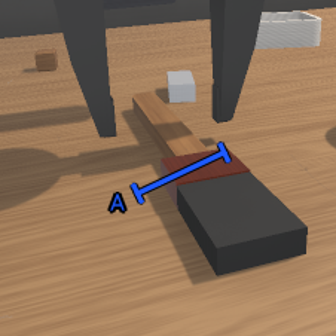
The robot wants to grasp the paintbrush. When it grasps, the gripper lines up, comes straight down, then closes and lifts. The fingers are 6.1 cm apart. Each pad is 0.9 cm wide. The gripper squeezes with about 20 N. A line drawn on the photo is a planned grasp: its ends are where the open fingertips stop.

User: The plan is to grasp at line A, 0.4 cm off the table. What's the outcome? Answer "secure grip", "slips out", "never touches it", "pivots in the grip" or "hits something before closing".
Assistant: secure grip
